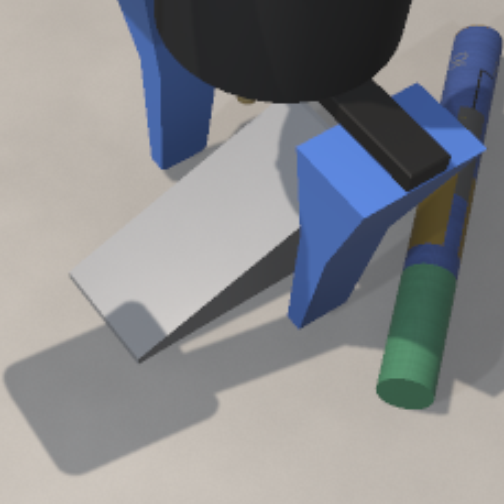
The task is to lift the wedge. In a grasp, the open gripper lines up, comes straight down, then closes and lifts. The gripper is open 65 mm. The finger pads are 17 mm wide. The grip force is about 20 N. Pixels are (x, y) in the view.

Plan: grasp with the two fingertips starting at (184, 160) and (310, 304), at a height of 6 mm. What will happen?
It's held firmly, and lifts cleanly.
